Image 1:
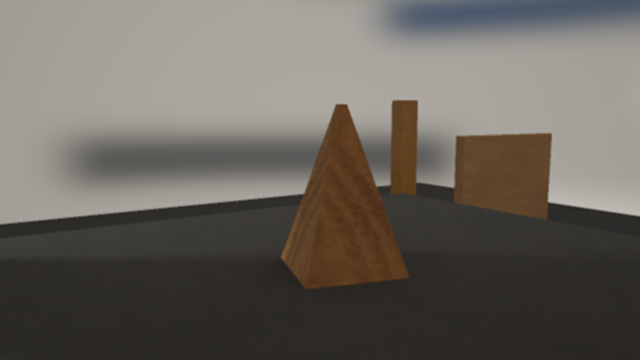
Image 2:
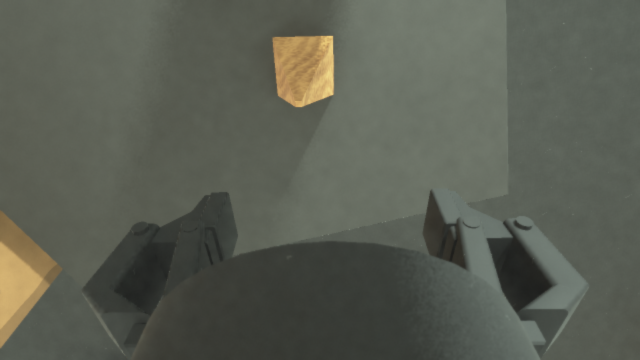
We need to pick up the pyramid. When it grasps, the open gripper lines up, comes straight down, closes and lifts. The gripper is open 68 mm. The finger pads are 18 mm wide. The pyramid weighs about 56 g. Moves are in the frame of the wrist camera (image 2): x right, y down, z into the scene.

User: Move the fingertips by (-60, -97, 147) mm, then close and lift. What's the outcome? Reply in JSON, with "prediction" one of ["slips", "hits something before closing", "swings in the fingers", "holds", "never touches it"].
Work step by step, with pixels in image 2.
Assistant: Open fingertips: (202, 70) and (289, 67)
Their height above the table: 58 mm
Way in: a finger hits the pyramid at (290, 87).
Answer: {"prediction": "hits something before closing"}

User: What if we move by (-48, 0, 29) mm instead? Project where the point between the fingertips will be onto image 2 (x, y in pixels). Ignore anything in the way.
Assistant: (218, 207)

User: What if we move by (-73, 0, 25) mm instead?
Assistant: (157, 208)
